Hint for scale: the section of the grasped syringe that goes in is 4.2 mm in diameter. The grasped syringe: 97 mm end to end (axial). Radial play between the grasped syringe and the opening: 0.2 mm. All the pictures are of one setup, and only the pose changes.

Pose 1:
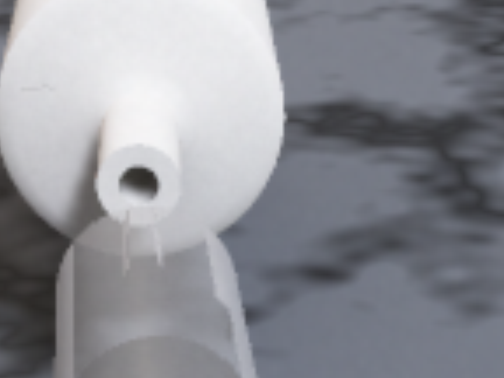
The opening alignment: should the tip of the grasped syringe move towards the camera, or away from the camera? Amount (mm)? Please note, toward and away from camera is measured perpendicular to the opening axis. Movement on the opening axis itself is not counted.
away, 2.1 mm

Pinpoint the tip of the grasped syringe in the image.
[140, 219]

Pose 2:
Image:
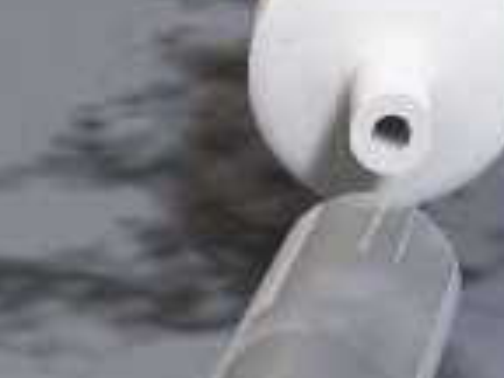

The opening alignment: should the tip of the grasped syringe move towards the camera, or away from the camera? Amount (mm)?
away, 2.2 mm

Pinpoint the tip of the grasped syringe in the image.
[401, 203]

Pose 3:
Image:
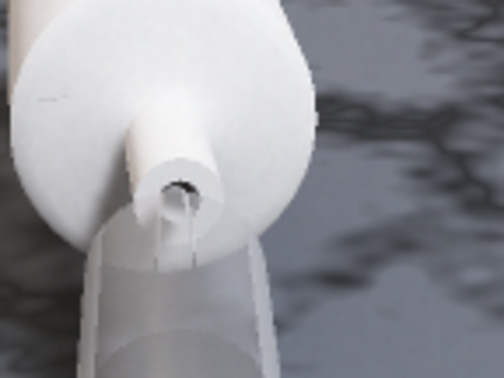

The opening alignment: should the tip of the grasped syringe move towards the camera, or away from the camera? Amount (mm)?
away, 1.3 mm

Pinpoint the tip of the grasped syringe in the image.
[173, 200]

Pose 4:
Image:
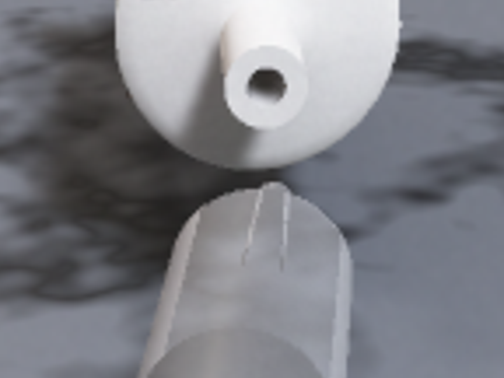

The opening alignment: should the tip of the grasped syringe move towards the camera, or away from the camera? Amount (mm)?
towards, 2.9 mm

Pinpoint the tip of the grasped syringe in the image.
[274, 196]

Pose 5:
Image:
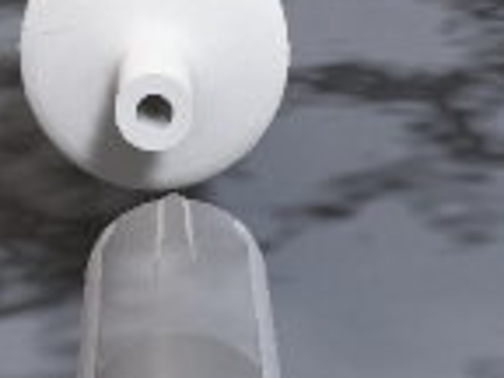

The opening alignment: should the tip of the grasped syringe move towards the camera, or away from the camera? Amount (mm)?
away, 1.4 mm

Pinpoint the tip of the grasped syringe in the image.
[173, 209]

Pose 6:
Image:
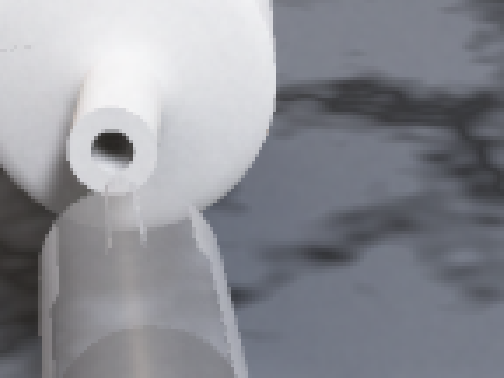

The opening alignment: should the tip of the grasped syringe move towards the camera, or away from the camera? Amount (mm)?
towards, 1.8 mm

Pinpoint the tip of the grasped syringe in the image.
[120, 191]

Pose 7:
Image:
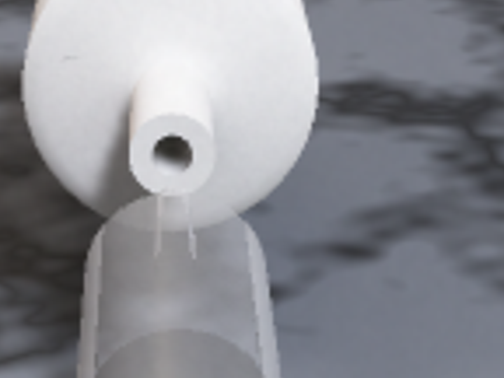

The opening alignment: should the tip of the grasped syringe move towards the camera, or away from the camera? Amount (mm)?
0.0 mm

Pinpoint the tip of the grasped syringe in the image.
[173, 200]

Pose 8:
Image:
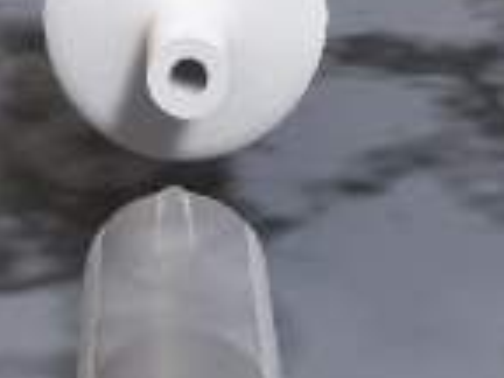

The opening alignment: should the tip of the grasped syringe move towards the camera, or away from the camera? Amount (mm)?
towards, 3.8 mm

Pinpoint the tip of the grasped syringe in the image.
[173, 200]
